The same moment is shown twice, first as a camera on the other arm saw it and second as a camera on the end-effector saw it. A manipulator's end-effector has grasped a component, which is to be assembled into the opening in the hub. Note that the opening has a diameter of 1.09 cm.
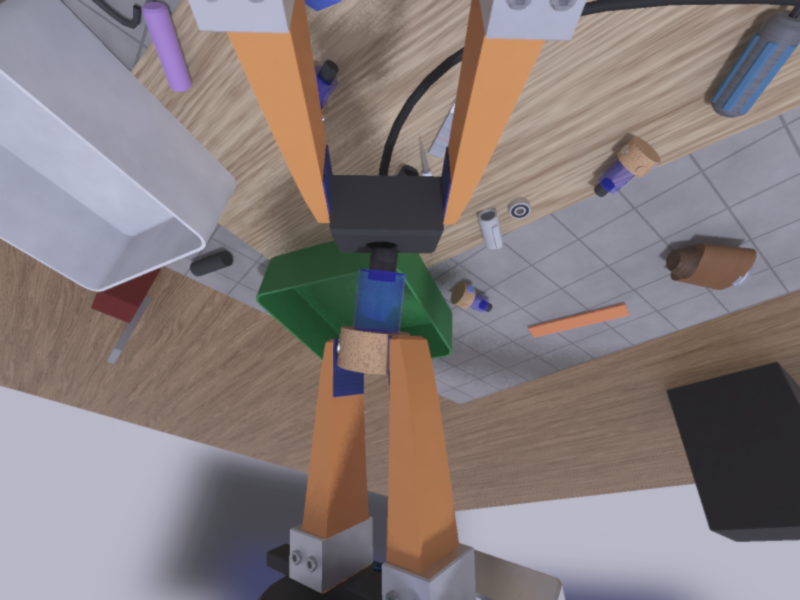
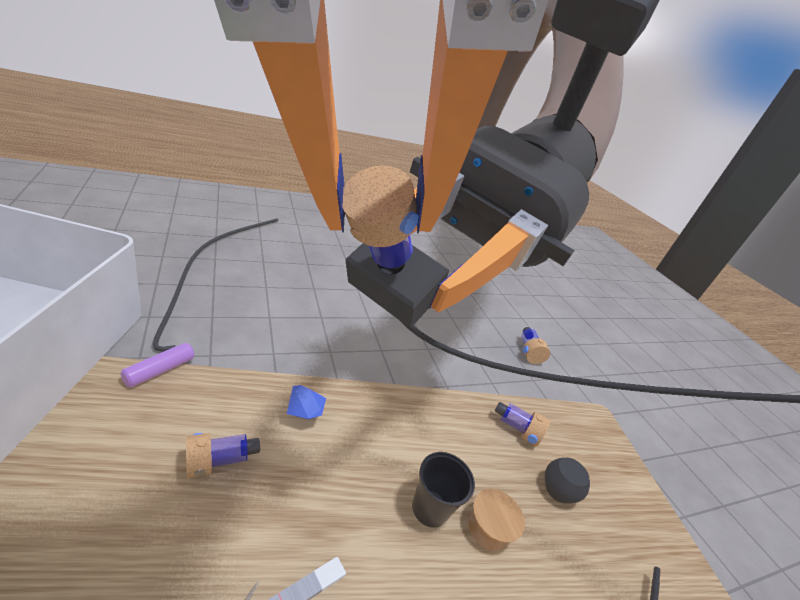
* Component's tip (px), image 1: (384, 249)
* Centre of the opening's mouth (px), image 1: (381, 246)
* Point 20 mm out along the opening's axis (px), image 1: (380, 300)
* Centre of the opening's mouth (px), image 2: (391, 262)
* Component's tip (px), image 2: (394, 260)
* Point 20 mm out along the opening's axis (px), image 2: (392, 233)
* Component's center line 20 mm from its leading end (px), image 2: (387, 233)
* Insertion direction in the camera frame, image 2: [-0.05, 0.49, 0.87]
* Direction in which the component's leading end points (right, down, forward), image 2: [0.13, 0.44, 0.89]
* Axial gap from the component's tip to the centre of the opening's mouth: 1.5 mm
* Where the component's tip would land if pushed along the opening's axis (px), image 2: (394, 262)
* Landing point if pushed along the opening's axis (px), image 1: (384, 245)
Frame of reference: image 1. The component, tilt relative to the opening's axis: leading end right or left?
Right
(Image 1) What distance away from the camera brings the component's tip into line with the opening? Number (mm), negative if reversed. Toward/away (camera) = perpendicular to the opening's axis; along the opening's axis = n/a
+0.9
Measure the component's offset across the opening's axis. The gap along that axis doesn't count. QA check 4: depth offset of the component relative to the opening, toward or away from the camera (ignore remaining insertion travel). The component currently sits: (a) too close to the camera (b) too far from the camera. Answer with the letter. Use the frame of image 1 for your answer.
a
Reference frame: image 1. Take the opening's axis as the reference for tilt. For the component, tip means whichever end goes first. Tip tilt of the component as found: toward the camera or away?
As found, the tip is tilted 9° toward the camera.
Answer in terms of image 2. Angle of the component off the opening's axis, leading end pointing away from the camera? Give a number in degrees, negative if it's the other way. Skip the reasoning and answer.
+3
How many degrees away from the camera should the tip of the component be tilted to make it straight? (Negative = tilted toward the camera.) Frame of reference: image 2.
-3°
